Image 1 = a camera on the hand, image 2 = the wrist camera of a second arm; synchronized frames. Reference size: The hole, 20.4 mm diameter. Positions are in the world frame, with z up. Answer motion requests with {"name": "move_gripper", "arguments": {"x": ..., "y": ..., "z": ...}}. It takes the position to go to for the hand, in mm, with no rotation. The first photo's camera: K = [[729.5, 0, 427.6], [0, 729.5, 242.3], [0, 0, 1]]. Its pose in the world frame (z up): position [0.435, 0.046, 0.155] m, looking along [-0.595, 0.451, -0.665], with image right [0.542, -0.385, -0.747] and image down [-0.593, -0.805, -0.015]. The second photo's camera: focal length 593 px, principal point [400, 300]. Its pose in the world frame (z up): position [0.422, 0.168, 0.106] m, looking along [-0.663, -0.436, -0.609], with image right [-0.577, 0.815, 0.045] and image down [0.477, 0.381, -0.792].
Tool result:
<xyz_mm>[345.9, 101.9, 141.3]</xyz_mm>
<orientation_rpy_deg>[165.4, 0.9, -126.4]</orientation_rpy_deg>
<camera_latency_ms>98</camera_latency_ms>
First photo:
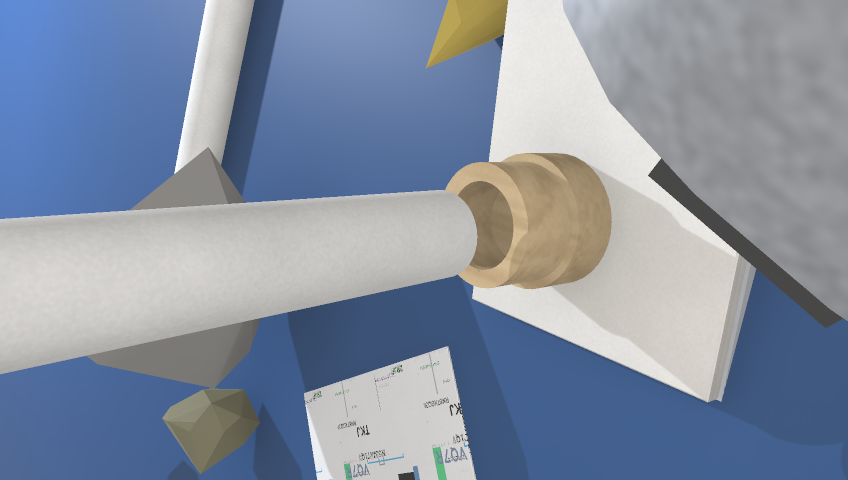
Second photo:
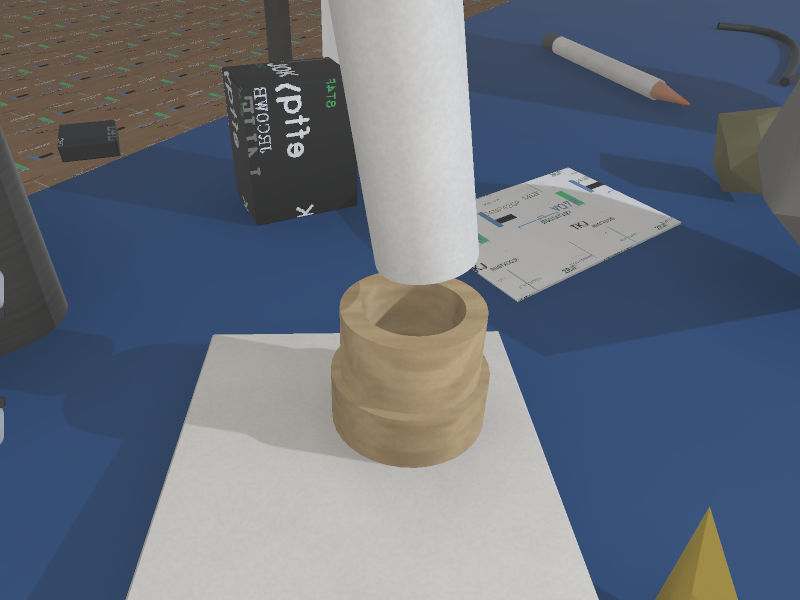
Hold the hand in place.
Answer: {"name": "move_gripper", "arguments": {"x": 345.9, "y": 101.9, "z": 141.3}}
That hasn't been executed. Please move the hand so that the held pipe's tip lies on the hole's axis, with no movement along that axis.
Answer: {"name": "move_gripper", "arguments": {"x": 348.6, "y": 101.4, "z": 141.5}}
